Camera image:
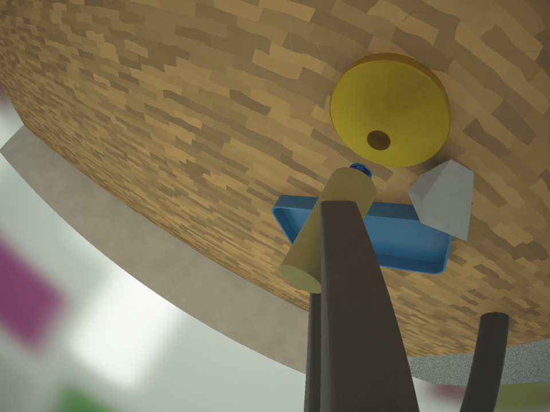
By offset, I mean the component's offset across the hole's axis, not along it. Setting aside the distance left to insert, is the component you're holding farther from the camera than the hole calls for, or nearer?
Farther
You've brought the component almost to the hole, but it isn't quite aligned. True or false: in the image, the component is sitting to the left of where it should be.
True
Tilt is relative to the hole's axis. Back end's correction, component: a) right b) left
a
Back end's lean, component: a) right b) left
b
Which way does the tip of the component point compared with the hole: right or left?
Right
